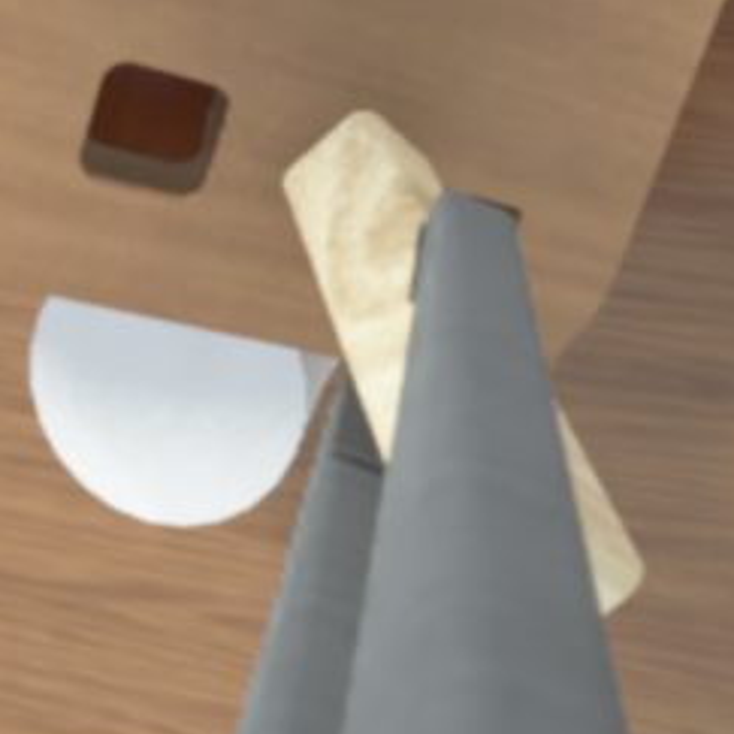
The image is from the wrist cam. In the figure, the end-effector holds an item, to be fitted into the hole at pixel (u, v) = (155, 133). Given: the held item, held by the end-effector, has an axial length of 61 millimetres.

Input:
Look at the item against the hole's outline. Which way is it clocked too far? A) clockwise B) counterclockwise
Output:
A
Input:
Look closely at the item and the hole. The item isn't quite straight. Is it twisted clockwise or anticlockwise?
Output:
clockwise
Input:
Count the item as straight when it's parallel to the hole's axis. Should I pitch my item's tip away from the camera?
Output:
Yes.
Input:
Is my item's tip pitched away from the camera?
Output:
No.
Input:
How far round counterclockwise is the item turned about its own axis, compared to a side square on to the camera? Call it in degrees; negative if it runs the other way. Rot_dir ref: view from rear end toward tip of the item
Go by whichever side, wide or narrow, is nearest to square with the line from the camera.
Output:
21
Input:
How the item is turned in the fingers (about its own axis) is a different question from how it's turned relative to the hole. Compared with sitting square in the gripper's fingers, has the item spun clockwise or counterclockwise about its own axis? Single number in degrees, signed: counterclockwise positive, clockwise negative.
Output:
-25
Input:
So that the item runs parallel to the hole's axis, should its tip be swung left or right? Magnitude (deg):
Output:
1° right
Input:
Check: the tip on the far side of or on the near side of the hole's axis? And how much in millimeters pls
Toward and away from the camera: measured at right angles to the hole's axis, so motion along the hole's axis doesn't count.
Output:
10.2 mm to the far side
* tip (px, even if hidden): (357, 173)
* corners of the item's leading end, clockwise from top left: (281, 179), (362, 107), (430, 168), (351, 236)
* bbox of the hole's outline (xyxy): [72, 55, 237, 208]
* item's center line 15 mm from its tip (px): (391, 251)
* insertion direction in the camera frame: [-0.26, -0.32, 0.91]
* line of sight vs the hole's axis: 17°
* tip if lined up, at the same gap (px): (156, 139)
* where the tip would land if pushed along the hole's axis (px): (354, 168)
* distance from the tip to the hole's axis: 22.1 mm
